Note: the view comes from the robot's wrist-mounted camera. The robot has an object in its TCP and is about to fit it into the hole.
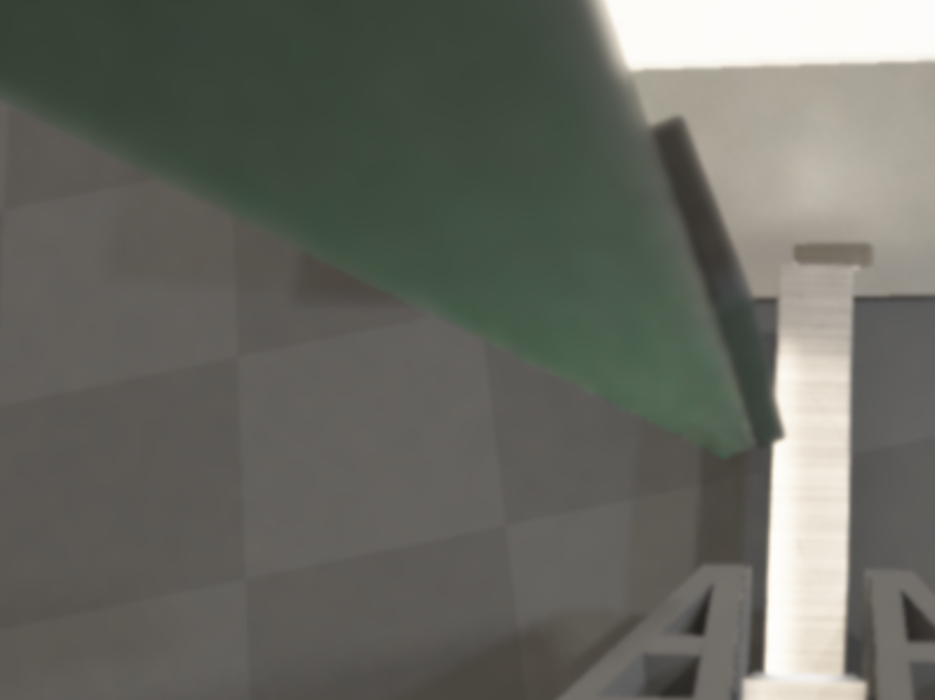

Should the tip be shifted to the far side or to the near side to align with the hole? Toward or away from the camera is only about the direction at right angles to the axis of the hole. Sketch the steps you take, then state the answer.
Tip at x=816, y=275, hole at x=833, y=256
Gap along the axis ≈ 4.5 mm
Pushed straight in, it lands at x=817, y=242
Its miss has a component of 12.9 px to the near side
Scale that way ≈ 5.54 px/mm
Offset = 12.9 / 5.54 = 2.3 mm
So: far side
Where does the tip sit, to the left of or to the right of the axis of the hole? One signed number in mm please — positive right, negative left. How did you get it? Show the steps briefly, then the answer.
Tip at x=816, y=275, hole at x=833, y=256
Gap along the axis ≈ 4.5 mm
Pushed straight in, it lands at x=817, y=242
Its miss has a component of 16.0 px left
Scale that way ≈ 8.53 px/mm
Offset = 16.0 / 8.53 = 1.9 mm
So: -1.9
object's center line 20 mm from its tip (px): x=811, y=428
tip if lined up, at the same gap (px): x=832, y=288
